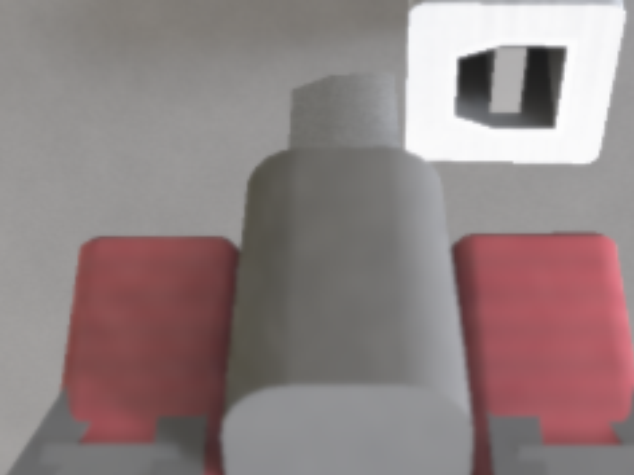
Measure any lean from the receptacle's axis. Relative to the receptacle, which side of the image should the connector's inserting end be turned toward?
Right

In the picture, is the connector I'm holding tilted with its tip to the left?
Yes

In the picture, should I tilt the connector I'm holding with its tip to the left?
No

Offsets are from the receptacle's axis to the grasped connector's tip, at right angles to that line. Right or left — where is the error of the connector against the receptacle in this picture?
Left

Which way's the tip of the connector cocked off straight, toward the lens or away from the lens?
Away

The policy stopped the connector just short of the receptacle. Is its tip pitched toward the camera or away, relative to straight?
Its tip is pitched away from the camera.

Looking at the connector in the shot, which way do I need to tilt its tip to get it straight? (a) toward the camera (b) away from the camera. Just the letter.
a

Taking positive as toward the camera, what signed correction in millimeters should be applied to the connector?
+0.7 mm
